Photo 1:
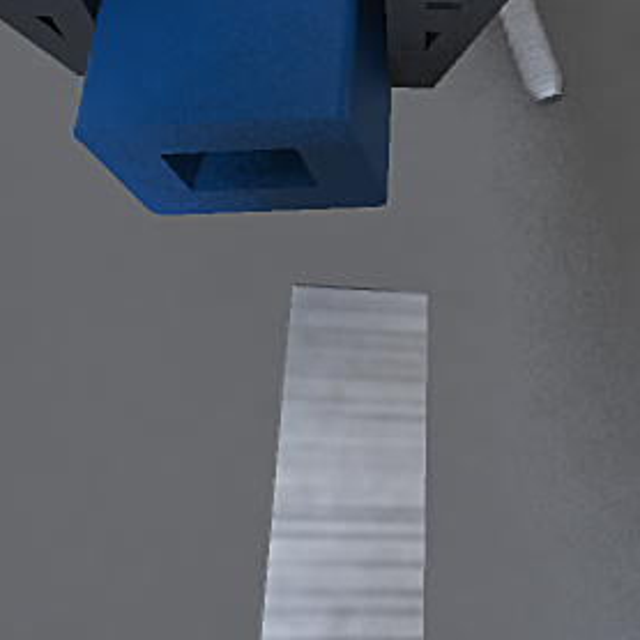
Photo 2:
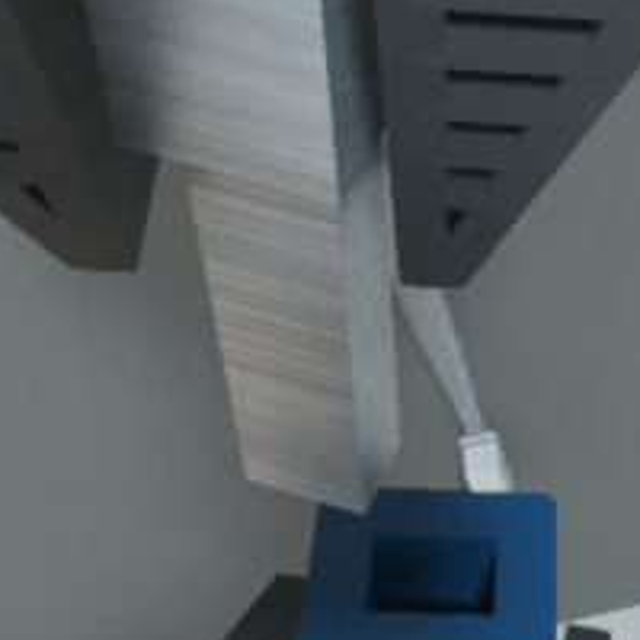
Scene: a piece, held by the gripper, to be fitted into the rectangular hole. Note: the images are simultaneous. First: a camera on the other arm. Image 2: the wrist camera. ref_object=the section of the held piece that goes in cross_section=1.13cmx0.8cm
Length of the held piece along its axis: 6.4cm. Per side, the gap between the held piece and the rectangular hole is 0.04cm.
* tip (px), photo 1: (355, 303)
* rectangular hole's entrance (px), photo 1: (242, 171)
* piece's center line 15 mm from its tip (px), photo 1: (345, 485)
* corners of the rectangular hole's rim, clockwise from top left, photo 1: (159, 154), (296, 148), (319, 186), (192, 192)
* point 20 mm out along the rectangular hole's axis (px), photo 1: (215, 401)
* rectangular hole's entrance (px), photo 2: (433, 574)
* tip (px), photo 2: (324, 463)
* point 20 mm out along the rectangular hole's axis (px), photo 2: (435, 440)
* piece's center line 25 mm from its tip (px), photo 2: (302, 285)
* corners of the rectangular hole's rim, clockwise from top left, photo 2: (373, 534), (498, 538), (495, 615), (364, 611)
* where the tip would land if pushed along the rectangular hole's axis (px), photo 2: (329, 536)
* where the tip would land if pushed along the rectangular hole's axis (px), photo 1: (361, 182)
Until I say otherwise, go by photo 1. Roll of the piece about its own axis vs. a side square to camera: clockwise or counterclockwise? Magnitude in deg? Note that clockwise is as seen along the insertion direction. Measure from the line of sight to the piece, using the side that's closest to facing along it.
6 deg clockwise
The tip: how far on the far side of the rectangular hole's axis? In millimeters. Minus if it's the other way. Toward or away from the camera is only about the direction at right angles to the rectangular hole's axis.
1
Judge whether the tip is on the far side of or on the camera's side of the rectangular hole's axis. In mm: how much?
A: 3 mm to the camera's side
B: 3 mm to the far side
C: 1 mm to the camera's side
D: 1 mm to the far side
D
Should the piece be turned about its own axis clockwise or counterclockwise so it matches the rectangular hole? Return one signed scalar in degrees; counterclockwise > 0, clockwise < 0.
18
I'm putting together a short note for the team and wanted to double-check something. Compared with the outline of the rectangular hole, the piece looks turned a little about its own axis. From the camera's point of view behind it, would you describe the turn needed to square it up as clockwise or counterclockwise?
Counterclockwise
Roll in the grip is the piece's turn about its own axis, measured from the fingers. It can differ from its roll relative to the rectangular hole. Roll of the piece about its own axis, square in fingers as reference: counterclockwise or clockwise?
clockwise
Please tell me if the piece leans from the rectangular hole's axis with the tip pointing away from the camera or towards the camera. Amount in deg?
5 deg away
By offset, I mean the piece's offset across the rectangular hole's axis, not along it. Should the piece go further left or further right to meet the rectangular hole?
left
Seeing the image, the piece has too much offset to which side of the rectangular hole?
The right
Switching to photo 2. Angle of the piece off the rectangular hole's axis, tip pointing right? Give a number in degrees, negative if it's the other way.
2
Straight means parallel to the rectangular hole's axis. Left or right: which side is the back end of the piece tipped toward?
Left
